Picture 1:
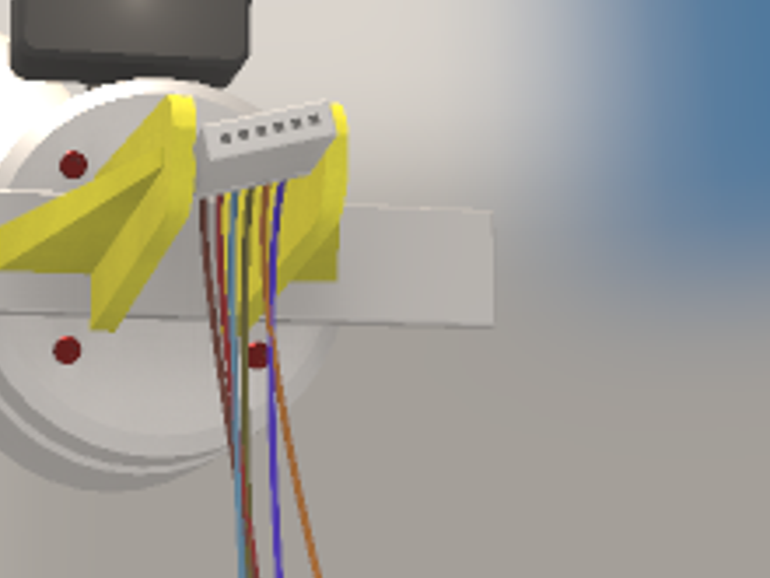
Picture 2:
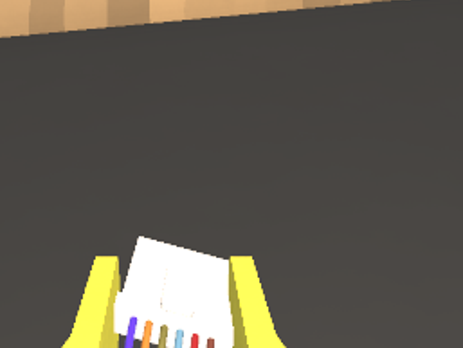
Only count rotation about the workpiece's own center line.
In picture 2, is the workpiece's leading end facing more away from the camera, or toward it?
away

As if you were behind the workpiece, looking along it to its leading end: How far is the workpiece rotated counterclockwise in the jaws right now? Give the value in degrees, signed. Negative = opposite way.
-14

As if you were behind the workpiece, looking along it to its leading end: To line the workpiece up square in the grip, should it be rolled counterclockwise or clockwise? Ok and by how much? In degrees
14° counterclockwise
